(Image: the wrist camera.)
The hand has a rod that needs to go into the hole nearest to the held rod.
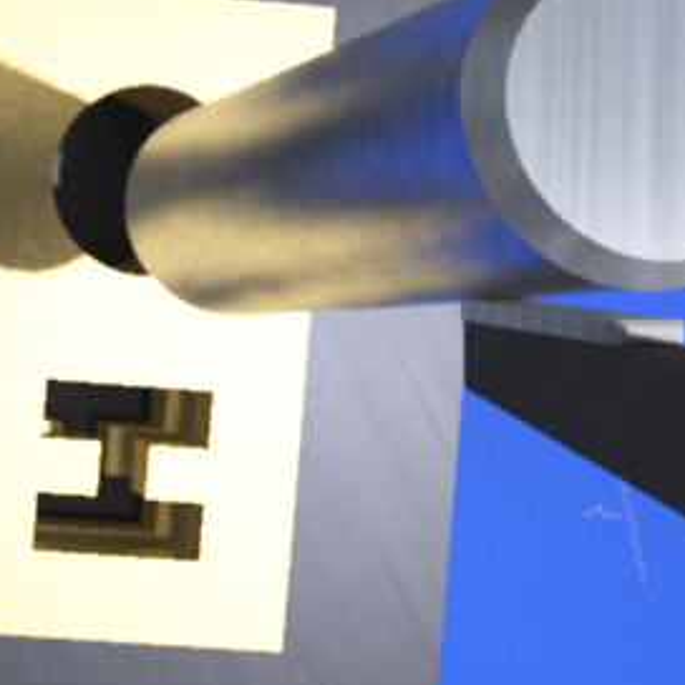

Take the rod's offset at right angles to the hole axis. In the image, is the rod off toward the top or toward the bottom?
Bottom
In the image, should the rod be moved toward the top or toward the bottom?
Top
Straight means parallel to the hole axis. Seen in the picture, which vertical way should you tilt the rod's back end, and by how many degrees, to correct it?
Down, 7°
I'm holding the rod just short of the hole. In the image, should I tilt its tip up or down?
Up
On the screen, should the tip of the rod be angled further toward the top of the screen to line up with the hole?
Yes
